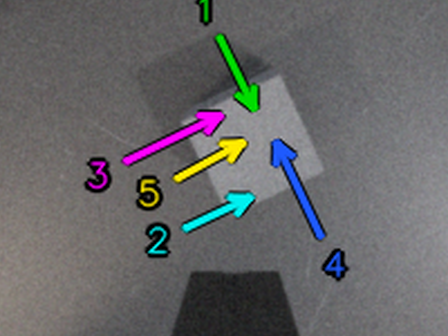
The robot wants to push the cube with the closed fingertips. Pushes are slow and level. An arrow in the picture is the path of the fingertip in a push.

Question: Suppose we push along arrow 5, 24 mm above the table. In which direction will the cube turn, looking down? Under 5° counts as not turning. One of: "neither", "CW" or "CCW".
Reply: neither

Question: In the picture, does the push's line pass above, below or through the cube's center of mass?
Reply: Through it

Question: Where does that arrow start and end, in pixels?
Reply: From [177, 178] to [242, 143]
